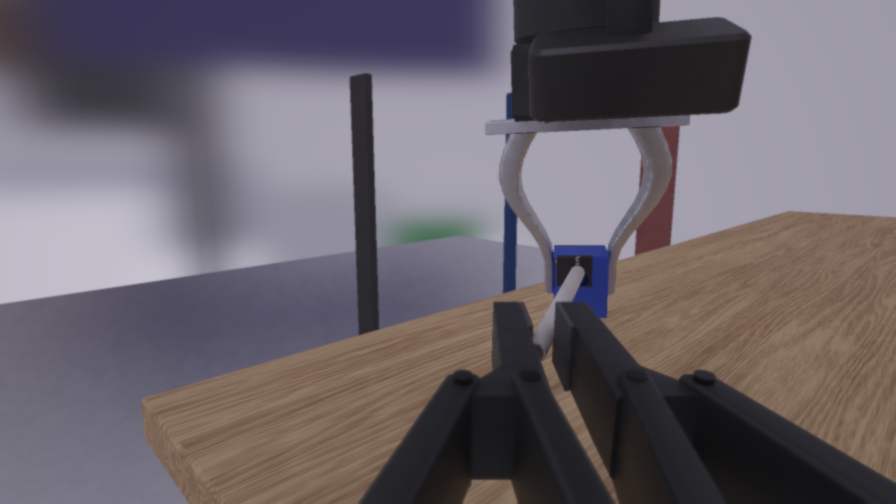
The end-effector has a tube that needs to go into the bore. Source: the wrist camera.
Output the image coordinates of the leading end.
[577, 272]
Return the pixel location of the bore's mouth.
[581, 279]
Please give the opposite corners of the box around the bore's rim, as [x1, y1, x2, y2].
[574, 273, 588, 286]
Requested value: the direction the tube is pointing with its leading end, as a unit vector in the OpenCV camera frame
[0.38, -0.23, 0.90]
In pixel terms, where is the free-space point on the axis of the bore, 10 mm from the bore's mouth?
[582, 286]
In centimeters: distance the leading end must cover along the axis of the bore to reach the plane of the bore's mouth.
0.78 cm
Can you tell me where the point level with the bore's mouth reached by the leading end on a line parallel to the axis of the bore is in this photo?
[577, 268]
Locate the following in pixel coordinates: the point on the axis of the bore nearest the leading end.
[582, 284]
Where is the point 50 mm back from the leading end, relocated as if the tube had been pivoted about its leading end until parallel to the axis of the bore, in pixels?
[580, 310]
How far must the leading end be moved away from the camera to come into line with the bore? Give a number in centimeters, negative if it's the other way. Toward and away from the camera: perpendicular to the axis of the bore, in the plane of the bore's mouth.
0.63
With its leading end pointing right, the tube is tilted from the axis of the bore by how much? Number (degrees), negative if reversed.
9
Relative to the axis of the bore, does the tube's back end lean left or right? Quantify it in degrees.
Left, 9°
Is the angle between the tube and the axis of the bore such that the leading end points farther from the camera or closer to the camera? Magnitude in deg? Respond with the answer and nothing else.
Farther, 2°
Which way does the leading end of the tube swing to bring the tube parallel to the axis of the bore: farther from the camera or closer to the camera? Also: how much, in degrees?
Closer, 2°
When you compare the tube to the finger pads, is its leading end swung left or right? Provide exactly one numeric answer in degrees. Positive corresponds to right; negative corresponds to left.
22
